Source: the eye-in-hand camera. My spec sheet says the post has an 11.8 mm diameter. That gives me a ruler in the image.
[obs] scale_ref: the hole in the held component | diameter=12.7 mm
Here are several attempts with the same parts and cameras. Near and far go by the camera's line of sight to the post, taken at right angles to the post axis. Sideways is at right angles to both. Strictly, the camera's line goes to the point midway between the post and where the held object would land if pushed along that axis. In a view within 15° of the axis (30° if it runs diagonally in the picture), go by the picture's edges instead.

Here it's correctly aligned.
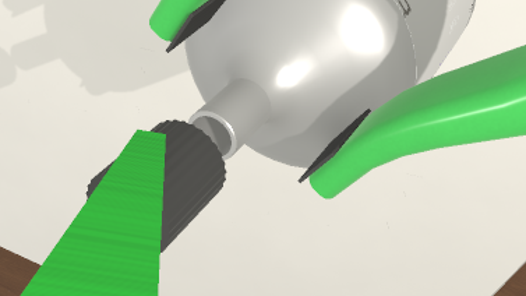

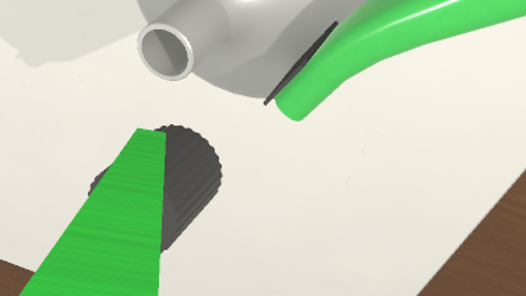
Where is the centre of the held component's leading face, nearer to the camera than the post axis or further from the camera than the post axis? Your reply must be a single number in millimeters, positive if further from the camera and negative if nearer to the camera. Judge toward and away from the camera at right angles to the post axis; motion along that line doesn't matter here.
+17.2
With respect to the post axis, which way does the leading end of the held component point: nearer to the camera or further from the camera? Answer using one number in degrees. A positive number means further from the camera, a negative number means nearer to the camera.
+8
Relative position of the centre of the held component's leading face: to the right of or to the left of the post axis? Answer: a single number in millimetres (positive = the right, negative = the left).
+17.2
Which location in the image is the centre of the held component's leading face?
(180,166)
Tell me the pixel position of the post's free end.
(164,53)

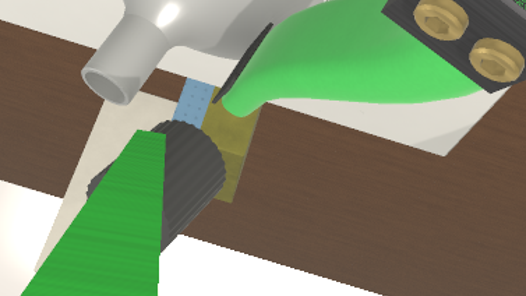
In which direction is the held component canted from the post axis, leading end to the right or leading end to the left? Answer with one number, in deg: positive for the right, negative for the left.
+12
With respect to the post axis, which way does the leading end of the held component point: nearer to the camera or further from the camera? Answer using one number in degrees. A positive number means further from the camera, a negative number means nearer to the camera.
+22
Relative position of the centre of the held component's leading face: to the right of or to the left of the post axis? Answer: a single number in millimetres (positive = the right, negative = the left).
+21.7
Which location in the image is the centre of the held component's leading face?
(186,159)
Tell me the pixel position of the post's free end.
(105,87)

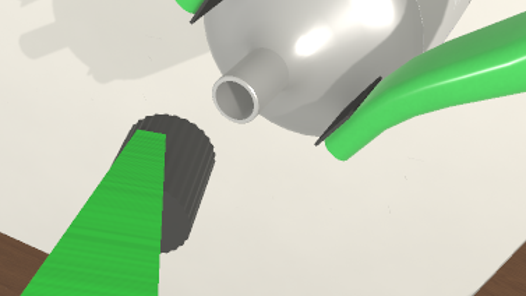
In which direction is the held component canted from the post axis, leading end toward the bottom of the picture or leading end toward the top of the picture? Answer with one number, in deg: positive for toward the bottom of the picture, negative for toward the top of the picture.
-16
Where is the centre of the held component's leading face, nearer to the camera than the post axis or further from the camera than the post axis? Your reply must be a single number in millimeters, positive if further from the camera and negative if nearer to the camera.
+0.8
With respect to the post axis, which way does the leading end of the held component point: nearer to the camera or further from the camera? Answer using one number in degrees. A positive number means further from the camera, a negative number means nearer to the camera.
+7
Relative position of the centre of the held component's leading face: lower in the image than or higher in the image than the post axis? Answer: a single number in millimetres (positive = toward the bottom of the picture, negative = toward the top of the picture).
-1.4
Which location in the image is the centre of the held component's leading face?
(171,150)
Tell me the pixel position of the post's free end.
(234,100)

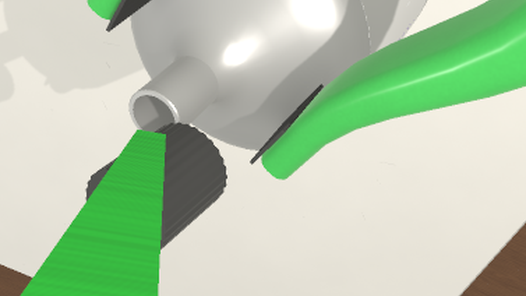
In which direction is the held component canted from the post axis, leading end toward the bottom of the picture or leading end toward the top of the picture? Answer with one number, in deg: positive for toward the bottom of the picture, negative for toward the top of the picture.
+6
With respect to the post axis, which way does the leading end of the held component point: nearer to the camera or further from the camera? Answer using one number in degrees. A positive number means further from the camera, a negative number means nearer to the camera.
0
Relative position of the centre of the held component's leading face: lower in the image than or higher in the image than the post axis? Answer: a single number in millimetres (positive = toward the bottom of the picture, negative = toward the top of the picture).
+11.4
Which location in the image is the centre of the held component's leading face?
(188,163)
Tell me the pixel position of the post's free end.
(153,117)

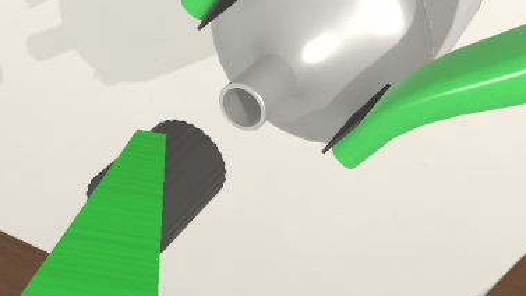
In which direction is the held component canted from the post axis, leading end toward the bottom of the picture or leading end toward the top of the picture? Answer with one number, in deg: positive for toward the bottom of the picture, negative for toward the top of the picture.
0
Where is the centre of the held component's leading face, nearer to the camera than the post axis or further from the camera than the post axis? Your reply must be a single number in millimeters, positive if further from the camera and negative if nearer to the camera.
0.0
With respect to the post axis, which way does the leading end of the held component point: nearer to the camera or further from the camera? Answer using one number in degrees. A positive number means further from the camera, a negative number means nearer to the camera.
0
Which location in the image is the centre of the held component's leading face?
(186,159)
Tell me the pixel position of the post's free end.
(241,107)

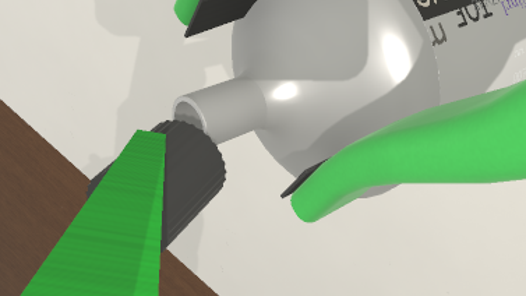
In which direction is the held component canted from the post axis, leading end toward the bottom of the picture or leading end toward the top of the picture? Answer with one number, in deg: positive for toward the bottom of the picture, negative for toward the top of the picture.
-15
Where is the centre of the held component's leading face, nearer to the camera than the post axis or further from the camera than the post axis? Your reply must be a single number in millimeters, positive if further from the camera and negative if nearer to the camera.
-0.1
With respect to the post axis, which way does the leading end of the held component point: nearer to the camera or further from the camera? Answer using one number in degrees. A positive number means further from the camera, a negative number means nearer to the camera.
+15
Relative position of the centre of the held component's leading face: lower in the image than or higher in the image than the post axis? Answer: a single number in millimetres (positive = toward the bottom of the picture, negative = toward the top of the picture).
+6.4
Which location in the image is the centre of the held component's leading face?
(186,159)
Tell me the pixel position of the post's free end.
(188,124)
